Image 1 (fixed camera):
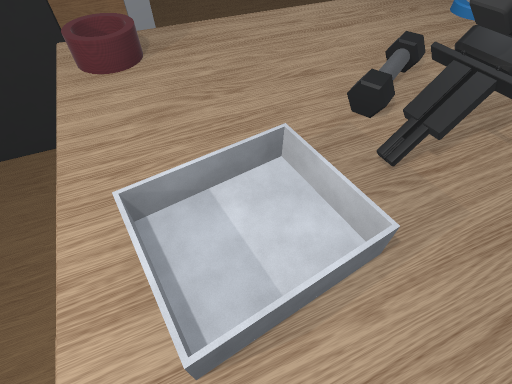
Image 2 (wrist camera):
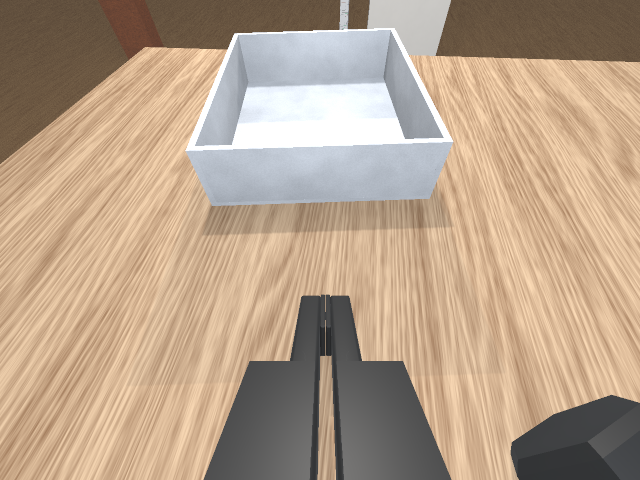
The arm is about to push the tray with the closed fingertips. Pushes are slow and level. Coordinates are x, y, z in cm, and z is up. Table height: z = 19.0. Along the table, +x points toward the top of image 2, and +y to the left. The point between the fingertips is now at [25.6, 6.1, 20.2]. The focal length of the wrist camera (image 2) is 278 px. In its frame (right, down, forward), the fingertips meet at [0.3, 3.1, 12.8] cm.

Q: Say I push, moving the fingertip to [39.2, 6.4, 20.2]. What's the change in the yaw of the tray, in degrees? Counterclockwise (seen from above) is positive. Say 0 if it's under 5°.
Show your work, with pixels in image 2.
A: The push goes from [325, 307] to [319, 135].
In image 2, it goes mostly up.
The center of mass is at [317, 112].
The push's line passes through the center of mass.
Pushing up, through the center of mass, slides it with almost no turn.
Answer: 0
